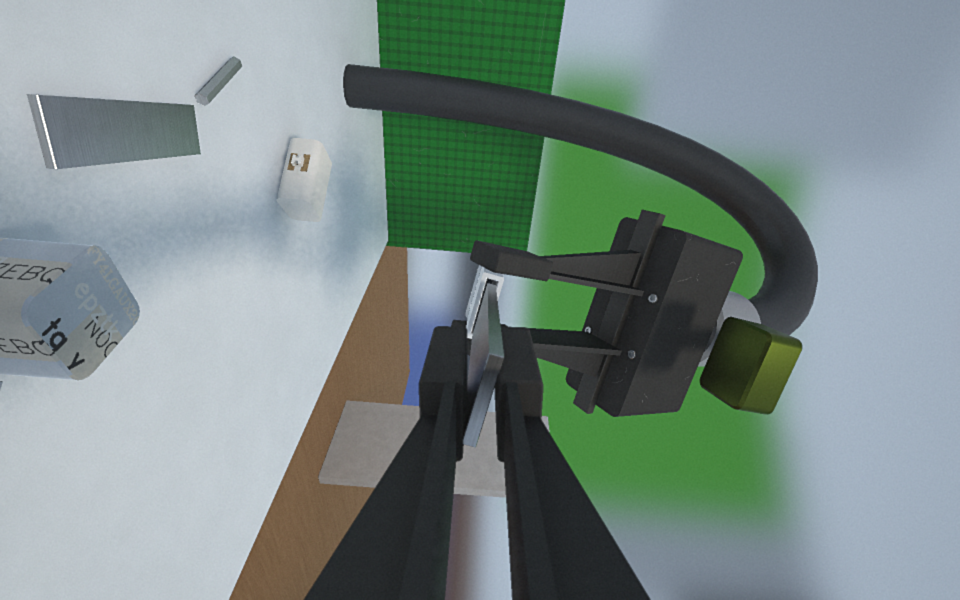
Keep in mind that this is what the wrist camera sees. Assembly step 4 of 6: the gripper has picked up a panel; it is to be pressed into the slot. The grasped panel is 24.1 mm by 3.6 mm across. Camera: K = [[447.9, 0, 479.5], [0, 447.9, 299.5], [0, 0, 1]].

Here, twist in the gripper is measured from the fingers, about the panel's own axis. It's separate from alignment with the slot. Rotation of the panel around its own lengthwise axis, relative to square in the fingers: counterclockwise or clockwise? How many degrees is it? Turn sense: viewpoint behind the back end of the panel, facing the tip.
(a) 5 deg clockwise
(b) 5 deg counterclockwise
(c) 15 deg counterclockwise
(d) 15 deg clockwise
d

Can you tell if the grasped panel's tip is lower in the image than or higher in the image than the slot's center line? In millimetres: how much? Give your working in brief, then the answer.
Tip at (483, 311), slot at (484, 307)
Gap along the axis ≈ 3.5 mm
Pushed straight in, it lands at (483, 309)
Its miss has a component of 1.2 px down in the image
Scale that way ≈ 2.26 px/mm
Offset = 1.2 / 2.26 = 0.5 mm
=> Lower, 0.5 mm

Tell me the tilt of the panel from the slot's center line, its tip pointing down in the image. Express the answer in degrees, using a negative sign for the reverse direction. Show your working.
Tip at (483, 311)
50 mm back along its center line: (483, 350)
If it were straight, that would be at (483, 350)
The difference has a component of 0.1 px up in the image
At about 3.04 px/mm, that's 0.1 / 3.04 = 0.0 mm
Its back end leans asin(0.0 / 50) = 0° that way
=> 0
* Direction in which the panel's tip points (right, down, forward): [0.01, -0.22, 0.97]
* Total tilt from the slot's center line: 0 deg
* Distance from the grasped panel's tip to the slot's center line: 0.6 mm
